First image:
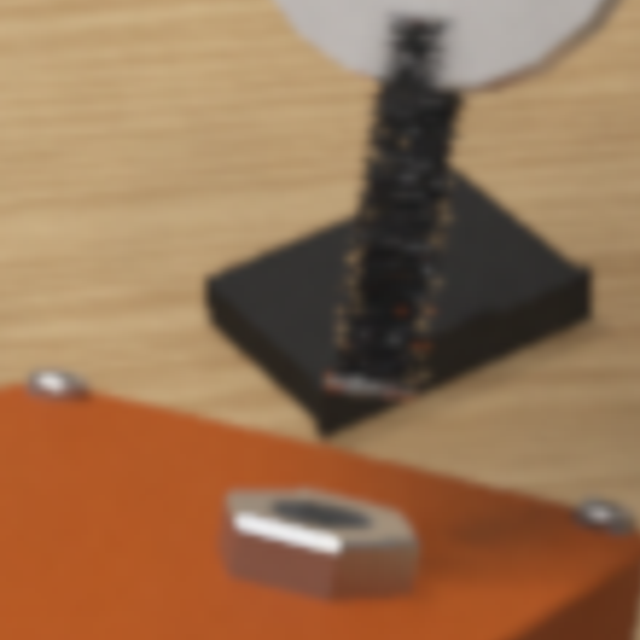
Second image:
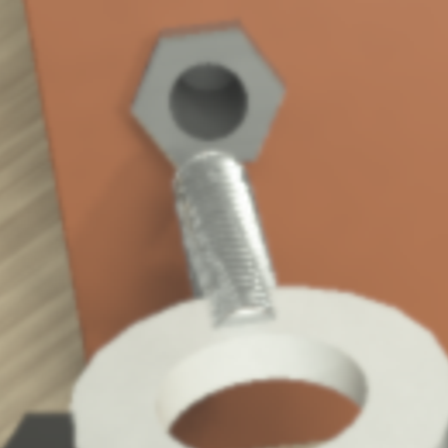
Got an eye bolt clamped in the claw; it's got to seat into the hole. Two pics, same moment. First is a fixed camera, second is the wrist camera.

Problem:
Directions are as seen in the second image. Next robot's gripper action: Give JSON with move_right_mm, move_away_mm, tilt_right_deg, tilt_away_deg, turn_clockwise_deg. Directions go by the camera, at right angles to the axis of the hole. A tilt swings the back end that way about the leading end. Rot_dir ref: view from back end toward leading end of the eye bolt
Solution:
{"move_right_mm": -0.2, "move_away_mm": -6.0, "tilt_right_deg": -6, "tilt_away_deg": -12, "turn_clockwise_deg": 0}
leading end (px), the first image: (373, 394)
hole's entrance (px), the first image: (322, 515)
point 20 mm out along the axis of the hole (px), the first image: (360, 265)
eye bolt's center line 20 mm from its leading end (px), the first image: (411, 143)
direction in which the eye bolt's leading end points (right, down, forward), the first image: [-0.15, 0.99, 0.03]
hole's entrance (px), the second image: (208, 102)
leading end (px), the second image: (211, 183)
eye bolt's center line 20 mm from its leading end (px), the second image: (234, 288)
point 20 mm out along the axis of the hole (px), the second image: (209, 157)
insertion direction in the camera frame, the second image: [-0.03, -0.44, 0.90]
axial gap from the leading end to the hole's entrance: 9.1 mm
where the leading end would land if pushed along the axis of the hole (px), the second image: (210, 158)
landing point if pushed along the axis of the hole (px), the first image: (356, 503)
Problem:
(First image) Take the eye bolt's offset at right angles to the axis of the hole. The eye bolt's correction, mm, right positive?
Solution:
-2.5 mm
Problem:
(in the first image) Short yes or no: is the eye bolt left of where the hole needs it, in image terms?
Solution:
No
